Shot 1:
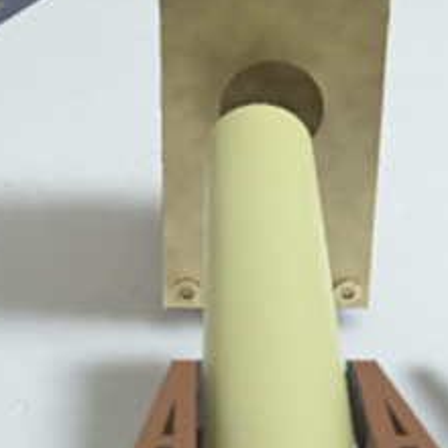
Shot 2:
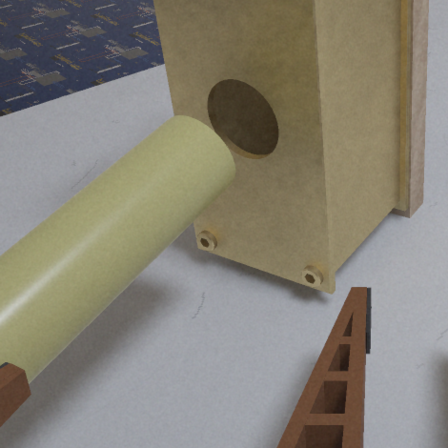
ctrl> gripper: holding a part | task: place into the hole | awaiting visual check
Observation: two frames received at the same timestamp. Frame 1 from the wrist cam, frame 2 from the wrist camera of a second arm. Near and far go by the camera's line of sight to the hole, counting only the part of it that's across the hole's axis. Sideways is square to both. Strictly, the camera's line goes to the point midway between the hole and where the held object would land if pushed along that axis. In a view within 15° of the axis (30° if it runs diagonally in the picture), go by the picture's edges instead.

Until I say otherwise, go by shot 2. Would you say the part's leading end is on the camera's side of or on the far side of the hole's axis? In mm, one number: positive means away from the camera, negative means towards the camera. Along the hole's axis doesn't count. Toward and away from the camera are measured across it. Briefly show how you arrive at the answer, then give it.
Shot 2: tip at (199, 153), hole at (242, 120)
Shot 1: tip at (258, 151), hole at (271, 110)
Let g be the gap along the axis, d the offset away from shot 2's camera, and s the offset downward in shot 2
s ≈ 0.7 mm
In shot 2 it looks 13.6 mm out along the axis: 0.72 g + 0.69 d = 13.6
In shot 1 it looks -3.9 mm across the axis (right is positive): -0.87 d + 0.49 s = -3.9
Solving: g = 14.2 mm, d = 4.9 mm
Answer: 4.9
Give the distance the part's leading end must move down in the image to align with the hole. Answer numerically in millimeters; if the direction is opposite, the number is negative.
-0.7
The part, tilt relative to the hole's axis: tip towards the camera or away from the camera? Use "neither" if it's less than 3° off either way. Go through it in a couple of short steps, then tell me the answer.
If it were straight, the part would be seen about 51° from end-on
It's seen about 56° from end-on
Its tail end leans 56 - 51 = 5° away from the camera, so its tip points towards the camera
Answer: Towards
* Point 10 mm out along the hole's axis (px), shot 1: (274, 128)
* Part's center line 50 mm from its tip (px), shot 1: (268, 304)
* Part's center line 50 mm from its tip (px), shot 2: (48, 288)
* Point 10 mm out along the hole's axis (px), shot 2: (218, 136)
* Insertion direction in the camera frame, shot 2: [0.46, -0.49, 0.74]
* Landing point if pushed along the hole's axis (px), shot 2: (233, 129)
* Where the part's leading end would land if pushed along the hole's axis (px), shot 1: (255, 126)
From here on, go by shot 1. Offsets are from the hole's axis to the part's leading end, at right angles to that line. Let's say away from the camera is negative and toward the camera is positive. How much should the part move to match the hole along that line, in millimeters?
+3.1 mm
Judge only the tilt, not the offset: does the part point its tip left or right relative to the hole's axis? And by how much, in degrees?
Right, 1°
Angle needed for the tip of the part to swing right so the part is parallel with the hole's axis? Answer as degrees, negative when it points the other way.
-1
